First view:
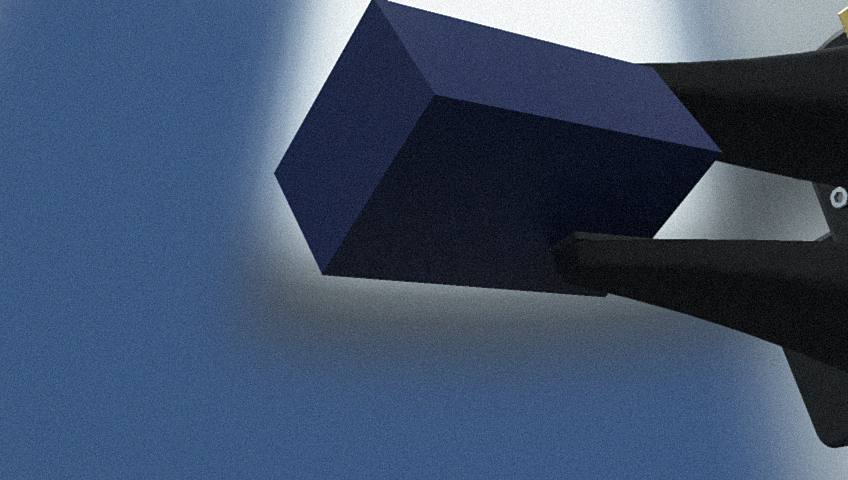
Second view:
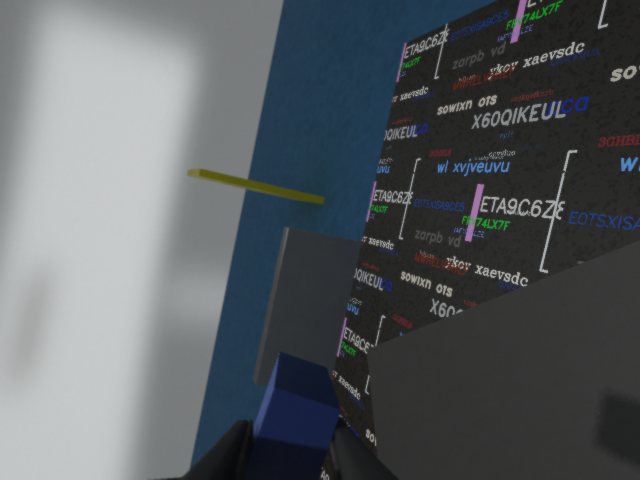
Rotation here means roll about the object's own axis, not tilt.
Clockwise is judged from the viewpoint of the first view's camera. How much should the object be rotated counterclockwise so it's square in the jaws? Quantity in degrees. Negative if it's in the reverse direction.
-20
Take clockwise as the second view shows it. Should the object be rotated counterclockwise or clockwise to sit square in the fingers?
counterclockwise
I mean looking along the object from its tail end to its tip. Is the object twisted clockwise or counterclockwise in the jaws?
clockwise
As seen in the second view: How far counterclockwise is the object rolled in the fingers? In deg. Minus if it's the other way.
-20
